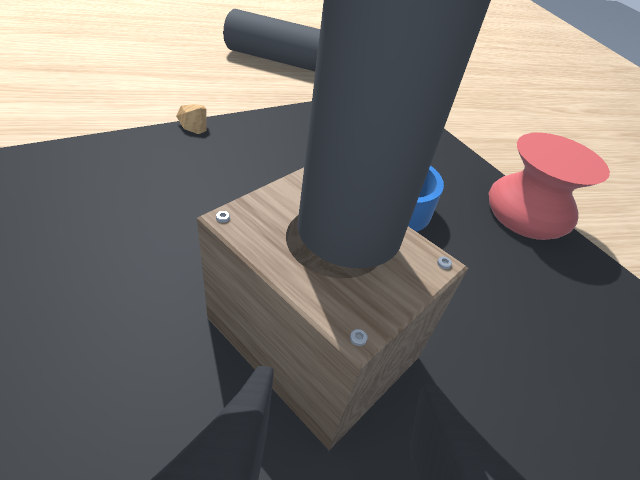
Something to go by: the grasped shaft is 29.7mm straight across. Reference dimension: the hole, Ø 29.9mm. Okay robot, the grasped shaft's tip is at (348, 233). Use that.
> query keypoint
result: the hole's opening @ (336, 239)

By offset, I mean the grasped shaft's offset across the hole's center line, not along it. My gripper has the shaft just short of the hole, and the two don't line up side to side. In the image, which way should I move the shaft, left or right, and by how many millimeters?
Left, 3.2 mm
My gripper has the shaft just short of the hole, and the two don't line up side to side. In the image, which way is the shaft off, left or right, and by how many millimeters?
Right, 3.2 mm
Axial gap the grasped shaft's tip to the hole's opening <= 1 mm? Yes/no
No
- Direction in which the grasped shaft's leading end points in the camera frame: [-0.12, 0.70, 0.70]
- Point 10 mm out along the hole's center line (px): (341, 214)
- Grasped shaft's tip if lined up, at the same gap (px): (338, 226)
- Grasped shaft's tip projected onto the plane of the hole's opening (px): (345, 246)
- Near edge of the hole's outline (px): (327, 276)
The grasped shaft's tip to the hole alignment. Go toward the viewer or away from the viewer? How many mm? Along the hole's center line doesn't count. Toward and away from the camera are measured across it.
Away, 1.9 mm
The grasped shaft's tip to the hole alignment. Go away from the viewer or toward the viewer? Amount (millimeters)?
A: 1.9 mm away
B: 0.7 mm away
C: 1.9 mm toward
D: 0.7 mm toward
A
